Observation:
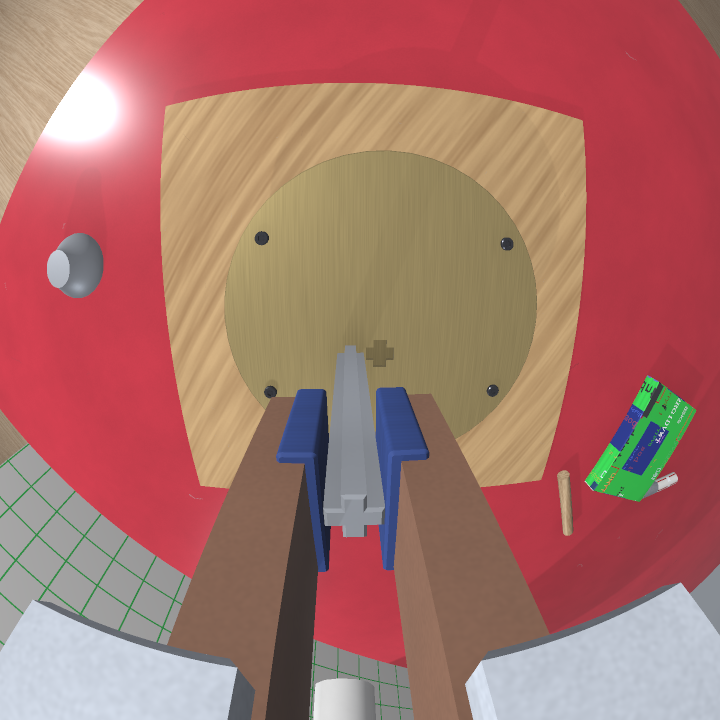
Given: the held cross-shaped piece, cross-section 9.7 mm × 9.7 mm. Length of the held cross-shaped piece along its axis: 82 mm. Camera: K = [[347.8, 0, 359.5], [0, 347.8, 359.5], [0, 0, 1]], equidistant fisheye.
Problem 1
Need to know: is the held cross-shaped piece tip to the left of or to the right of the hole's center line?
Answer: left
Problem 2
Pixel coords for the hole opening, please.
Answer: (379, 353)
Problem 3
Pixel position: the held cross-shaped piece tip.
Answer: (350, 357)
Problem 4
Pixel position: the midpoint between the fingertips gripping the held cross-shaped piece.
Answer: (352, 445)
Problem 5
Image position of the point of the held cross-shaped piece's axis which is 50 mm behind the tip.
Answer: (352, 422)
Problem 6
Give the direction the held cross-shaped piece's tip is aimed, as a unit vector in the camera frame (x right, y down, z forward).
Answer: [-0.03, -0.31, 0.95]
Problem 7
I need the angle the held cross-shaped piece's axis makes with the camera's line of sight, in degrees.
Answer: 18.0°
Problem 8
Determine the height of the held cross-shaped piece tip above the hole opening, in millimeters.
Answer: 2.3 mm
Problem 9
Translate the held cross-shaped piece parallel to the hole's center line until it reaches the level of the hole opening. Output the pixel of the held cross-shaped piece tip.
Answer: (350, 355)
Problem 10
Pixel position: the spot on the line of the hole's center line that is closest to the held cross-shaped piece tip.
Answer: (380, 355)
